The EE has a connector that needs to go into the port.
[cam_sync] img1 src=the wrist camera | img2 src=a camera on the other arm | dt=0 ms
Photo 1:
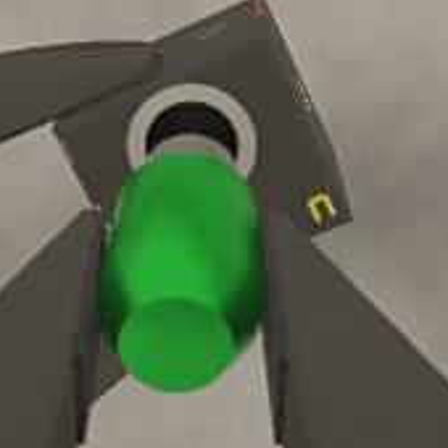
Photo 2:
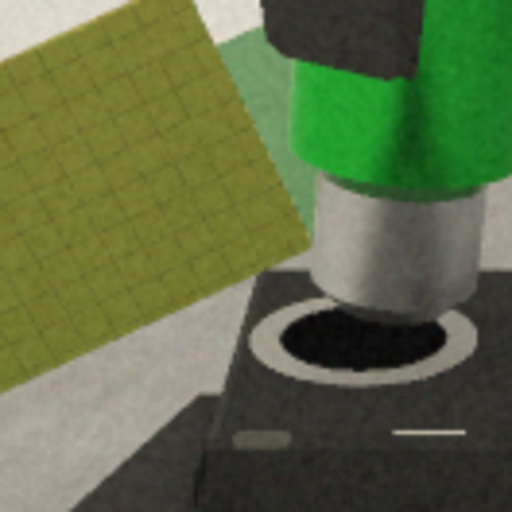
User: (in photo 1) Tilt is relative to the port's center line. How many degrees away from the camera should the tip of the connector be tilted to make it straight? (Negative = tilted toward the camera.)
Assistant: 5°
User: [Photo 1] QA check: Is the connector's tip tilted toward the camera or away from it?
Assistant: The tip is tilted 5° toward the camera.
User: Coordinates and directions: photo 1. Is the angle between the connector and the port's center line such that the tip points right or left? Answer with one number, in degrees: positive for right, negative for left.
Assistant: -1
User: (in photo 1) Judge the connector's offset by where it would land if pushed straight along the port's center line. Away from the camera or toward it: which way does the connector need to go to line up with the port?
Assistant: toward
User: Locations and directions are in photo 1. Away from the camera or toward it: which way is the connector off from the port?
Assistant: away
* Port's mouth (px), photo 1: (191, 145)
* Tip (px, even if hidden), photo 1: (190, 171)
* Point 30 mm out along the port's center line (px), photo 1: (180, 221)
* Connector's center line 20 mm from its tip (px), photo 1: (185, 236)
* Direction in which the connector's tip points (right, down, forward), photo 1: [0.02, -0.37, 0.93]
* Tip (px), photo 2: (392, 299)
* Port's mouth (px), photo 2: (363, 336)
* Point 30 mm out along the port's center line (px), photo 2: (358, 1)
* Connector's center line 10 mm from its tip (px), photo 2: (401, 192)
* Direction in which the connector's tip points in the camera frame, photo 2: [-0.09, 0.93, 0.37]
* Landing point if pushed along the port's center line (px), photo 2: (392, 342)
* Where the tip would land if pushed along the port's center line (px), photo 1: (192, 162)
